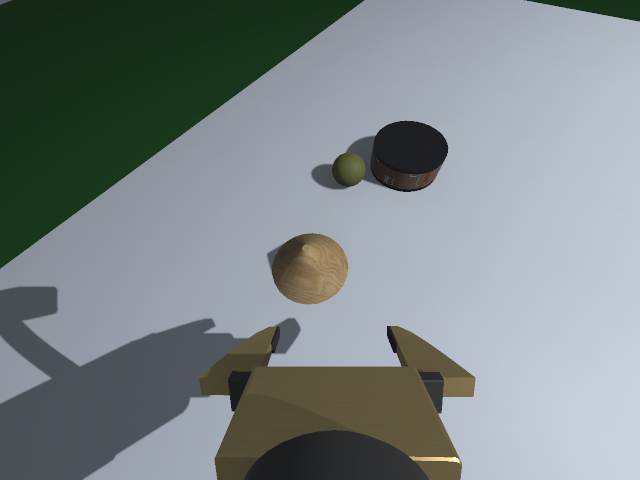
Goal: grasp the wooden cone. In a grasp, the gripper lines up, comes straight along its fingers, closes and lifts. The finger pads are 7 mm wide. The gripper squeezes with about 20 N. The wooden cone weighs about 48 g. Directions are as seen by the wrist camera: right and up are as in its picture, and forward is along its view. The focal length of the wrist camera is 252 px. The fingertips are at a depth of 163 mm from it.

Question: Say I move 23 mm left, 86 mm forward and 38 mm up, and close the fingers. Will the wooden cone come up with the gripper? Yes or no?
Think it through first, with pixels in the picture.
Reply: Open fingertips: [270, 261] and [340, 260]
Their height above the table: 19 mm
Way in: clear.
The fingers overlap it by 18 mm from their tips.
They meet a corner or a slope.
That's too steep for friction to hold.
Answer: No

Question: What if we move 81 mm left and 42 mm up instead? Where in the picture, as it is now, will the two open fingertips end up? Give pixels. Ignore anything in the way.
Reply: [156, 266] and [261, 264]

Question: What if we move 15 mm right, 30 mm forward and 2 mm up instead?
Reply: [305, 314] and [396, 314]
